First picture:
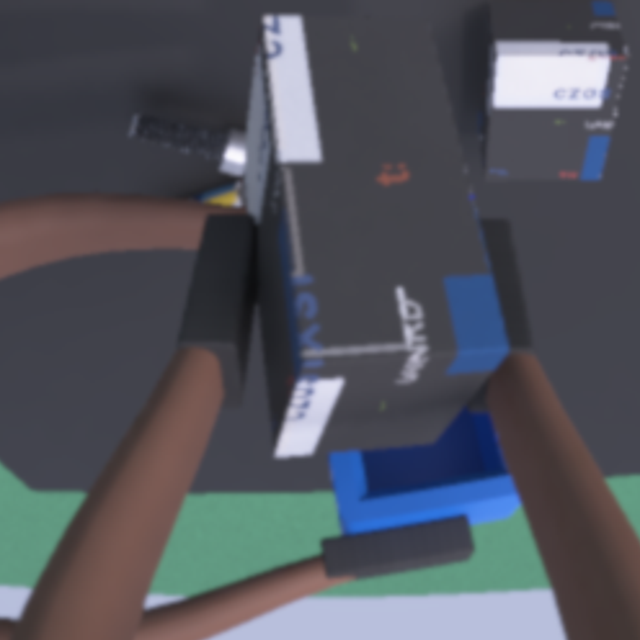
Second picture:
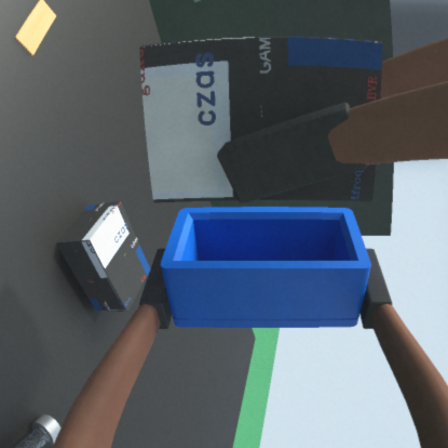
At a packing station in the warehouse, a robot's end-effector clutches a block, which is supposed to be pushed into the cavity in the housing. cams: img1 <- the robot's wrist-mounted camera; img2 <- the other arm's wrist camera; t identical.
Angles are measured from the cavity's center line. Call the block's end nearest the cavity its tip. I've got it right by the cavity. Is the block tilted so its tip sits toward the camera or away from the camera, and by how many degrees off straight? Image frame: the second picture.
Tip toward the camera, 10°
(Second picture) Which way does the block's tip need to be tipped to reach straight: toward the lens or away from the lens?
Away from the lens, by 10°.
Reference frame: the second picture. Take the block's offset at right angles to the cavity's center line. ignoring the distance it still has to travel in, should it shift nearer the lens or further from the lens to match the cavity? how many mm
further from the lens, 15 mm
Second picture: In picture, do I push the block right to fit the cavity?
Yes
